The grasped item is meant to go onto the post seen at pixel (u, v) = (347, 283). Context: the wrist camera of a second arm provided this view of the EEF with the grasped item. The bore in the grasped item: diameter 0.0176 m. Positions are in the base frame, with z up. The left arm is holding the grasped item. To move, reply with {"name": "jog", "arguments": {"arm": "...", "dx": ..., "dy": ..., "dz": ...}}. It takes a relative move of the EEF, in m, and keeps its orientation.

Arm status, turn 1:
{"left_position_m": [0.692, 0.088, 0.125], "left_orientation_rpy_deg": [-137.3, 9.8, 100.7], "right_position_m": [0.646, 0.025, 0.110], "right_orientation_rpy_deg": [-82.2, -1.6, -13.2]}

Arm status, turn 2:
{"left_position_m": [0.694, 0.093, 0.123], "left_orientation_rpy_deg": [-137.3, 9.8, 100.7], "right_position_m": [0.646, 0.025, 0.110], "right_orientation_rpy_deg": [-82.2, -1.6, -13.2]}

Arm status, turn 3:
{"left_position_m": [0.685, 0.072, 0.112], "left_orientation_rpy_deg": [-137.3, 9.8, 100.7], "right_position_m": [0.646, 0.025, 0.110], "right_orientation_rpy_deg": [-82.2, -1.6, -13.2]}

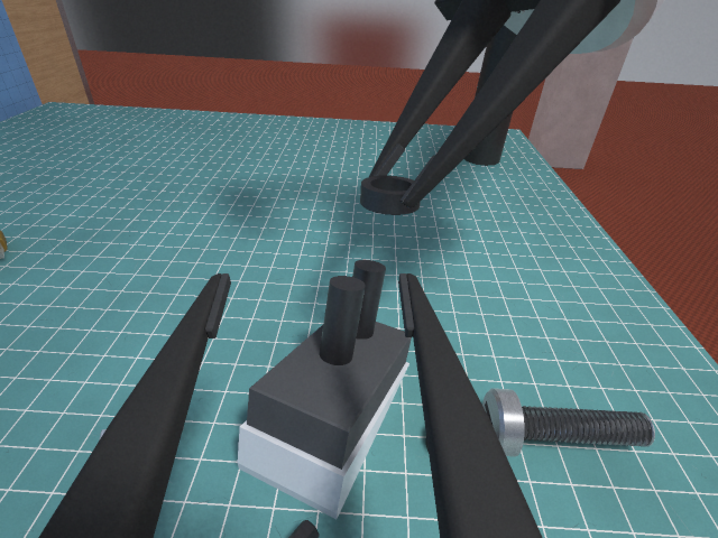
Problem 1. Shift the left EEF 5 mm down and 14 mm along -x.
{"name": "jog", "arguments": {"arm": "left", "dx": -0.014, "dy": 0.000, "dz": -0.005}}
